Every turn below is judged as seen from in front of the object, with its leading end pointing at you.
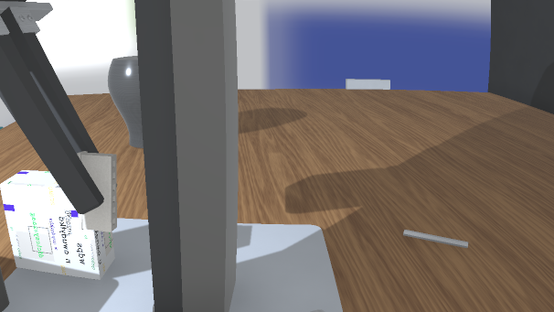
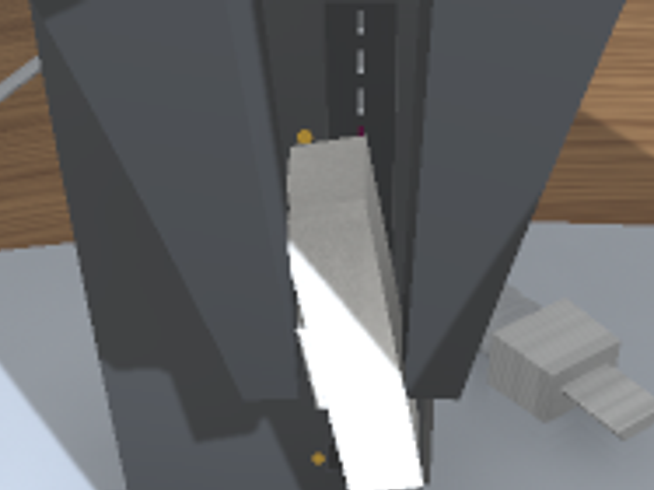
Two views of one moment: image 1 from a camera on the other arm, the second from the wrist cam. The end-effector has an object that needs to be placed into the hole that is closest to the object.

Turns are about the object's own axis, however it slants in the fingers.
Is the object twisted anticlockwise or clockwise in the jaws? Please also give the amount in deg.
clockwise, 10°
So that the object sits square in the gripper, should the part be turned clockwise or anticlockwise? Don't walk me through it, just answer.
anticlockwise
